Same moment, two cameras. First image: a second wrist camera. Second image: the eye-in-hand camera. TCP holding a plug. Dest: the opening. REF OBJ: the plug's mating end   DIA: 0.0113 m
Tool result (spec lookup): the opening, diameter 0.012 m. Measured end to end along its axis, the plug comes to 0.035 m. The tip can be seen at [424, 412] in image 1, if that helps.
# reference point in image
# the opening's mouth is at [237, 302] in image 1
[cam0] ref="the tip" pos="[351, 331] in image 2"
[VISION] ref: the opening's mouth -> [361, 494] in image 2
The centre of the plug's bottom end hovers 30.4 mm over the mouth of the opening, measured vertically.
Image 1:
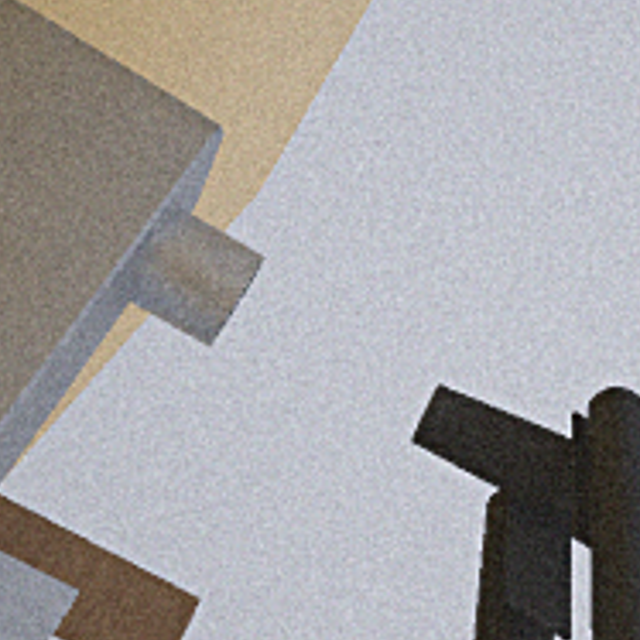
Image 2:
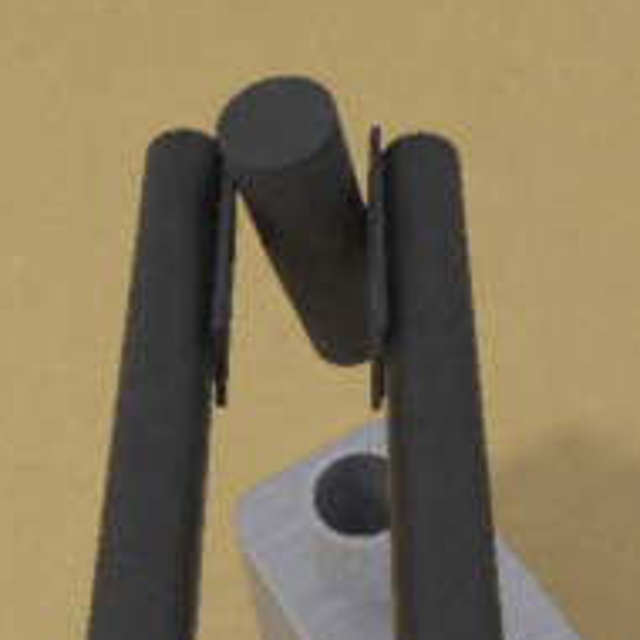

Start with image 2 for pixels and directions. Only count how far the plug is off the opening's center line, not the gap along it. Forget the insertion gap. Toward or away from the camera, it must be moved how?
Toward the camera
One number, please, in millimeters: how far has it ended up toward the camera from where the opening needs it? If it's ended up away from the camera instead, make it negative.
-1.6 mm
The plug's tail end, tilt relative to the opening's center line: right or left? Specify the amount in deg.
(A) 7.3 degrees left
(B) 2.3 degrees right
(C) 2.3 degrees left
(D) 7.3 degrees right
A
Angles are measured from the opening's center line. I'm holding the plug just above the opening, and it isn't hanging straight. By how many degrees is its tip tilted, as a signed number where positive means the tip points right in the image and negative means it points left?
7.3°
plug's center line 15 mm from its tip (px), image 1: [518, 456]
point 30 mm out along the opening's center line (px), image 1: [425, 411]
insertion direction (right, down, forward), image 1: [-0.83, -0.51, -0.21]
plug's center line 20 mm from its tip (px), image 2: [311, 219]
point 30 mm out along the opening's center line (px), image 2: [339, 347]
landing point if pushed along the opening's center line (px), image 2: [371, 481]
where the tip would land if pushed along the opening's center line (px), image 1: [237, 303]
